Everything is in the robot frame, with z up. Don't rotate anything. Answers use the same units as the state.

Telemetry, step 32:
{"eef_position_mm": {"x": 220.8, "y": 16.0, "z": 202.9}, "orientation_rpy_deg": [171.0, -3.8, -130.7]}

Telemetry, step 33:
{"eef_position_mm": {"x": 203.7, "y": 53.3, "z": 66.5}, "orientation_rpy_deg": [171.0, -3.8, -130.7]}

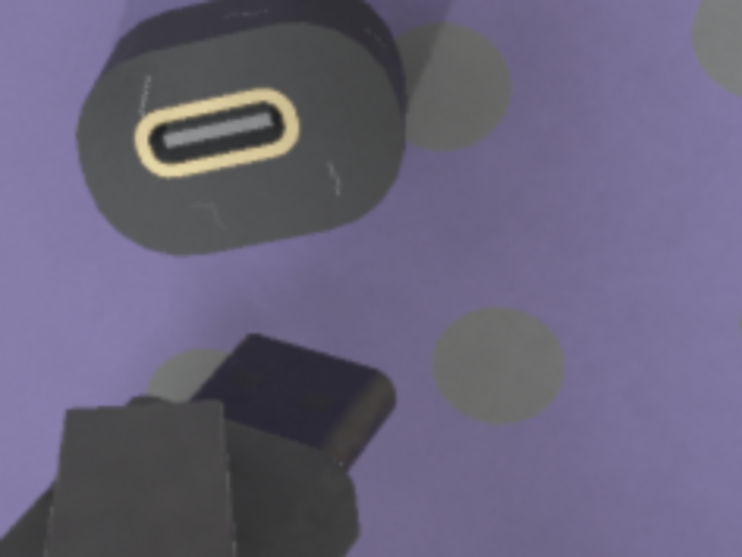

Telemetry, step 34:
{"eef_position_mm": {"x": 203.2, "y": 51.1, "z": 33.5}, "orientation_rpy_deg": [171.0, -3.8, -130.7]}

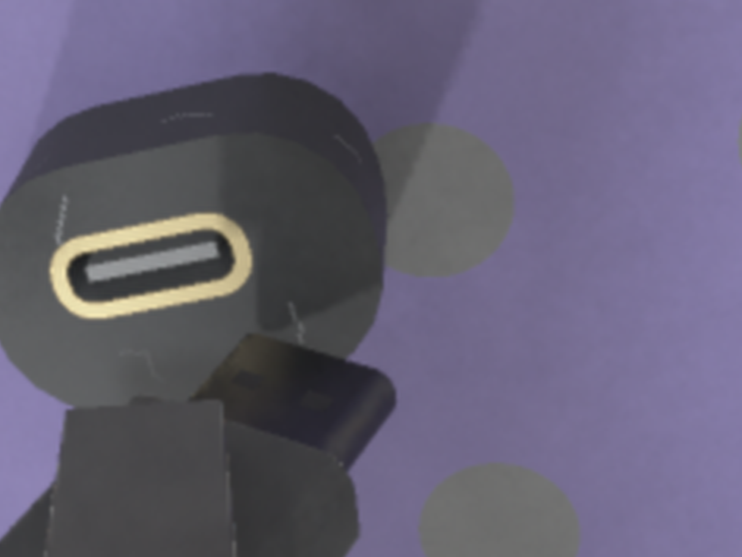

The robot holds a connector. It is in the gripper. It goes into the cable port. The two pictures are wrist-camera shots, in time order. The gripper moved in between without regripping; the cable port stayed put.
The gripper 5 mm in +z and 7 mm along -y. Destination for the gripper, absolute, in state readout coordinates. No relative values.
{"x": 203.2, "y": 44.1, "z": 38.5}
